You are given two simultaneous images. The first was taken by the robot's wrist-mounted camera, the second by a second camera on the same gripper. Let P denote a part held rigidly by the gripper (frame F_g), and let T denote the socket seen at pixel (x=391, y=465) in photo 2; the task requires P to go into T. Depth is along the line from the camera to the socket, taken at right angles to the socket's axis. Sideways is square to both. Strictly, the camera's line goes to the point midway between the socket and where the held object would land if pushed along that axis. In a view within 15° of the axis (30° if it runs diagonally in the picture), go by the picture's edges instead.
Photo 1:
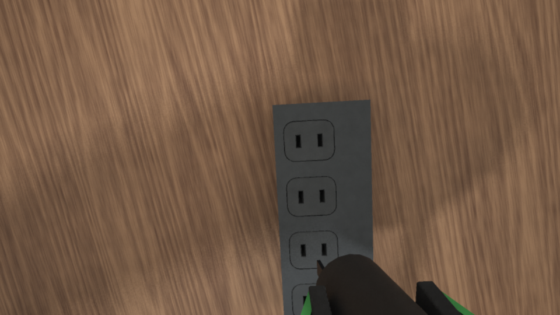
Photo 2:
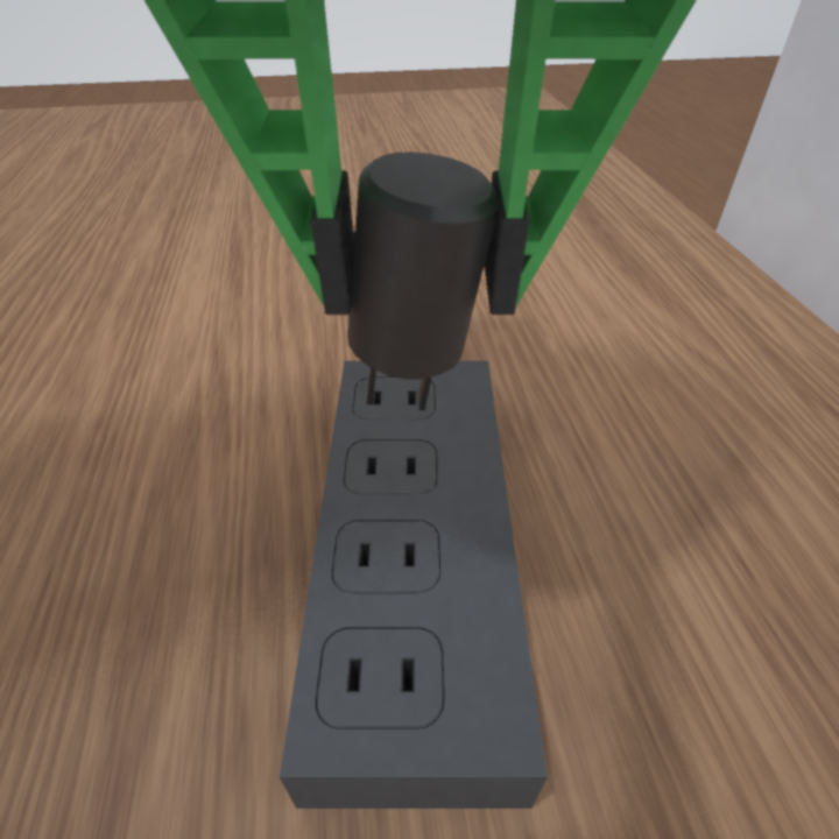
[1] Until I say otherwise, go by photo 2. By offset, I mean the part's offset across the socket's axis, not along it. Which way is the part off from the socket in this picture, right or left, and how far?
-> Right, 2.1 mm

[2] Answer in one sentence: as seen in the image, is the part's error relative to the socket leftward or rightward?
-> Its error is rightward.

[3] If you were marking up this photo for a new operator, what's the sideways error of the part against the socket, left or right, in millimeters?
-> Right, 2.1 mm

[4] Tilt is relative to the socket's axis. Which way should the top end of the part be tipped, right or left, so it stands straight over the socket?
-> It should be tipped left.

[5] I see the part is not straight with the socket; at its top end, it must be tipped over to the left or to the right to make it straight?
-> It must be tipped to the left.

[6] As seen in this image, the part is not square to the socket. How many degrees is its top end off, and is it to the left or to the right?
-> 8 degrees, to the right

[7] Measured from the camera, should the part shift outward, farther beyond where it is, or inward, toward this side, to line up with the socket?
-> Outward

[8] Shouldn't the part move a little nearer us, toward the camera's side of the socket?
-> No
